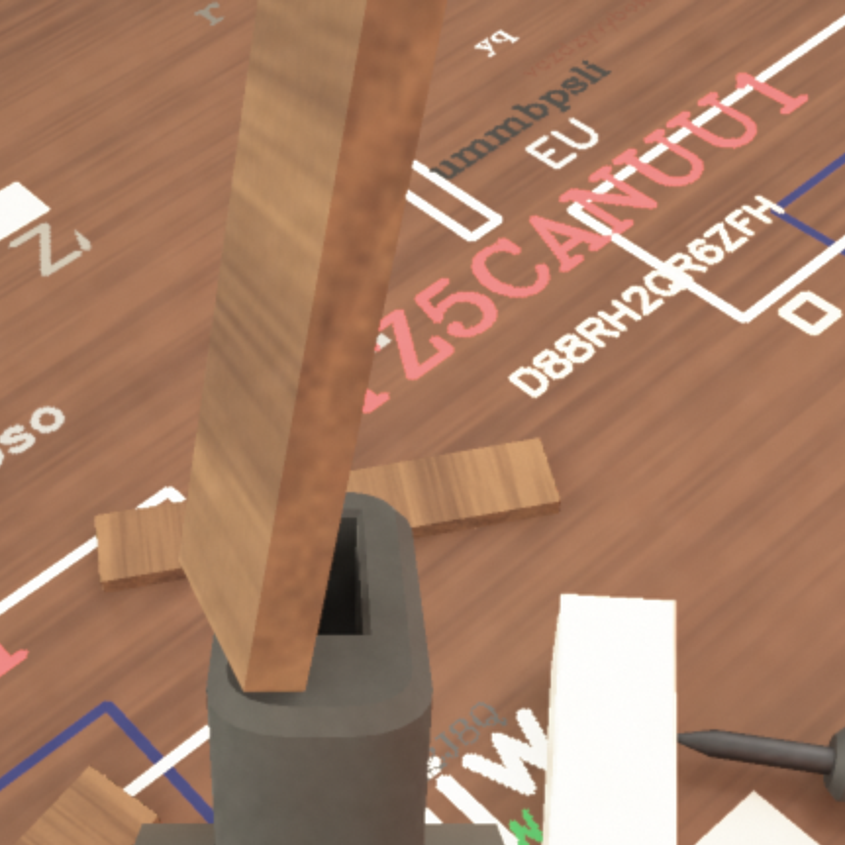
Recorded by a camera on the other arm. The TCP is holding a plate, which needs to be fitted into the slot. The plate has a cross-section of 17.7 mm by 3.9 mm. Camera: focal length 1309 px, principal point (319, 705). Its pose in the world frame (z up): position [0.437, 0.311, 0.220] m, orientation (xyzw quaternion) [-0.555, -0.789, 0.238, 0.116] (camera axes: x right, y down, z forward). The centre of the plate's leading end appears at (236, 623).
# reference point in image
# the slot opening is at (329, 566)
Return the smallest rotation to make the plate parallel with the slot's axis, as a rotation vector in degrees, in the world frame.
[7, 7, 4]
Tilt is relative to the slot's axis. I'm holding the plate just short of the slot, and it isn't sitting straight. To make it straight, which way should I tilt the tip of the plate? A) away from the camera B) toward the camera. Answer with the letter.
A
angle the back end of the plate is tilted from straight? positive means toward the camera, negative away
-3°
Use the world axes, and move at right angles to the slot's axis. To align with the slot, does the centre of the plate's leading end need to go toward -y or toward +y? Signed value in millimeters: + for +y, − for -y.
+2.5
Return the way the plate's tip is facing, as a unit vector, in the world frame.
[0.54, -0.06, -0.84]
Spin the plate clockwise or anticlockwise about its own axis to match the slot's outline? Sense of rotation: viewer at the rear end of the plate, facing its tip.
clockwise
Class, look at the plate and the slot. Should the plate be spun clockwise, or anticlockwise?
clockwise
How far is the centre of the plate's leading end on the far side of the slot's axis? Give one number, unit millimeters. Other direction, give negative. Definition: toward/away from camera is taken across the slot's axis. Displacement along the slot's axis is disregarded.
-8.8
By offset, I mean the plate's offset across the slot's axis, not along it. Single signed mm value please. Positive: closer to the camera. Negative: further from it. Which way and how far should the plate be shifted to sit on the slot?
-8.8
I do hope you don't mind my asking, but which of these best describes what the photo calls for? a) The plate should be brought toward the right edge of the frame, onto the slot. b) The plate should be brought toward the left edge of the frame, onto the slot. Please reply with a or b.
a
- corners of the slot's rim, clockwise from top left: (300, 511), (356, 511), (363, 631), (297, 631)
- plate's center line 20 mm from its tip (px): (288, 319)
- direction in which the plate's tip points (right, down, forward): [-0.18, 0.85, 0.50]
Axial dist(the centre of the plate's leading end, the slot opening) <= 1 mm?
yes
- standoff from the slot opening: 0.5 mm
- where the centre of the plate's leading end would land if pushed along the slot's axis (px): (236, 630)
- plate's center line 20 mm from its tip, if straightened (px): (224, 320)
